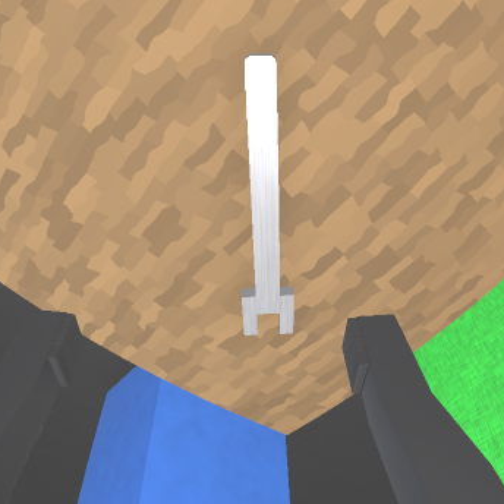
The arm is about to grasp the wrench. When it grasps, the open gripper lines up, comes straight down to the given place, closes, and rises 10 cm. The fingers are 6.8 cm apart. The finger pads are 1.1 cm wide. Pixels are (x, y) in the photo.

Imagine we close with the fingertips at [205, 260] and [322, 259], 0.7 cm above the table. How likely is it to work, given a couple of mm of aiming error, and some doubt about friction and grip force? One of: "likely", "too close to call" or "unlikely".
too close to call
